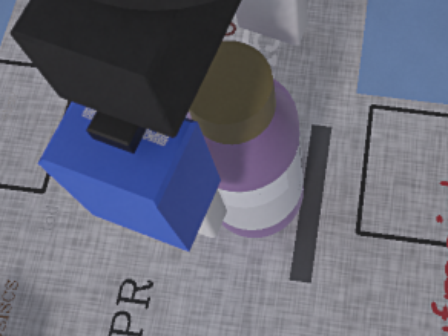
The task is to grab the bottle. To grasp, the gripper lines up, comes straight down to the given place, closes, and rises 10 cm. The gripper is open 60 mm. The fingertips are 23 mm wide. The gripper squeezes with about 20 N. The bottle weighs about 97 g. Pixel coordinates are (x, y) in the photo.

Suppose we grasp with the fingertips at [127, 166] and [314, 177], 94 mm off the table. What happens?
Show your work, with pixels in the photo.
Way in: clear.
The fingers overlap it by 23 mm from their tips.
They meet a corner or a slope.
That's too steep for friction to hold.
Answer: It slips out as the fingers close.
